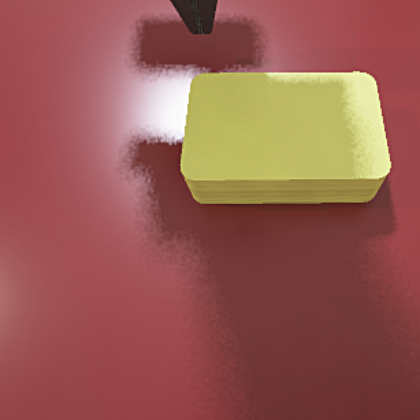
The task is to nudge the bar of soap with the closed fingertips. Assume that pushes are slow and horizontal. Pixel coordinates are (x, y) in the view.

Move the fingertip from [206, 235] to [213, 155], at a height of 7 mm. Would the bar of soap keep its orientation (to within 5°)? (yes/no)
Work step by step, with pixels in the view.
In the view, it goes mostly up.
The center of mass is at [283, 137]. Projected to the push's height, it's at [283, 143].
The push's line passes left of the center of mass.
Pushing up, left of the center of mass, turns it clockwise.
Answer: no
